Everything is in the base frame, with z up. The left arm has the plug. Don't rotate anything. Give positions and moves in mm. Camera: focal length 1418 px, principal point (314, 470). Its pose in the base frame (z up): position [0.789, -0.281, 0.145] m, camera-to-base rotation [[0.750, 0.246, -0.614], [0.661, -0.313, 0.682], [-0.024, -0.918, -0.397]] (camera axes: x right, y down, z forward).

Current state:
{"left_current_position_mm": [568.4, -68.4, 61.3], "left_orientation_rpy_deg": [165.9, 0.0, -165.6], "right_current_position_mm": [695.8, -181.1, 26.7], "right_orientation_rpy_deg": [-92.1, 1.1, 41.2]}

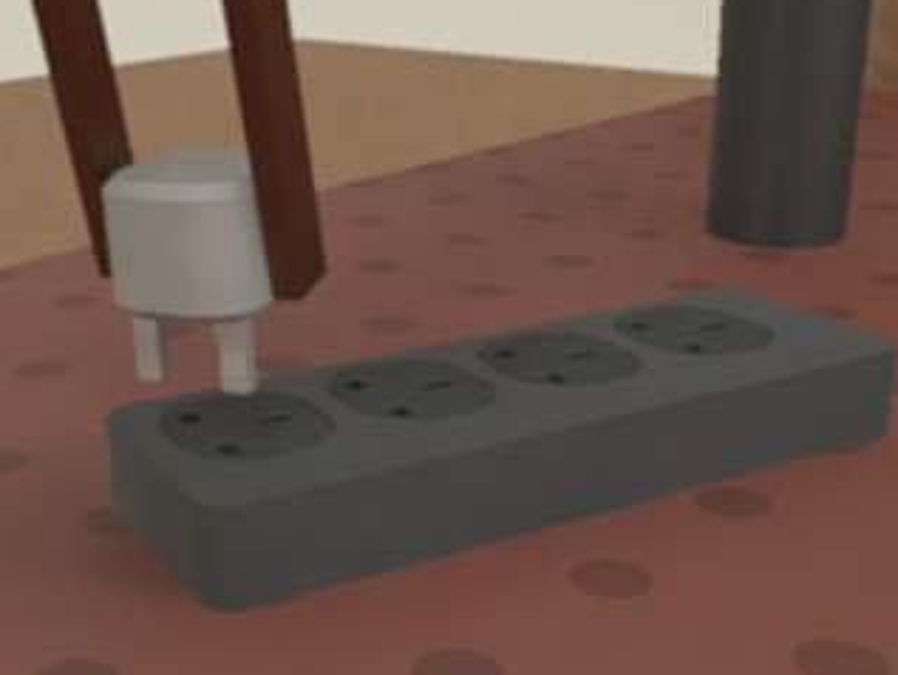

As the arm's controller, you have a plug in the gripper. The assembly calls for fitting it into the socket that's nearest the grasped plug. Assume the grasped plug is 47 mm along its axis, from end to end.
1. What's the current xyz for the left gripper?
[568.4, -68.4, 61.3]

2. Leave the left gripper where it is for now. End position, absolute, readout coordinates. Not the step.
[568.4, -68.4, 61.3]
